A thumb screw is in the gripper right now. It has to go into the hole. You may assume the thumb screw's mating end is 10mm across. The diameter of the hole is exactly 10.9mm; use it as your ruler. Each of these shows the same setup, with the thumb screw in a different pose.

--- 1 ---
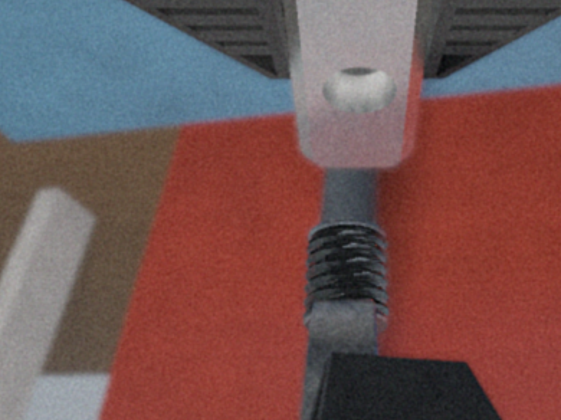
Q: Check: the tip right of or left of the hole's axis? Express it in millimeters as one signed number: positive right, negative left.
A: -1.6
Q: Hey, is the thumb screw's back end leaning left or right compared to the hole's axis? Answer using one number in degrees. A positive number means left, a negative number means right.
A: 0
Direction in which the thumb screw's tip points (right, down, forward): [0.00, -0.77, 0.64]

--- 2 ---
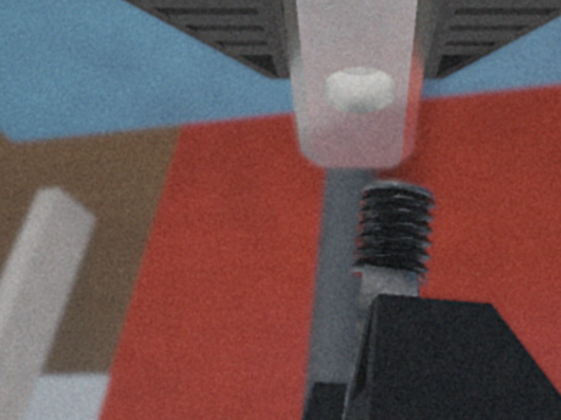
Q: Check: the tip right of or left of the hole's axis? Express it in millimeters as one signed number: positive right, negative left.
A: +5.0
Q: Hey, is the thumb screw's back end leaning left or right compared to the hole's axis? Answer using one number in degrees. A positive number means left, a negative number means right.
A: +9
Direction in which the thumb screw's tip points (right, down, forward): [0.14, -0.89, 0.42]
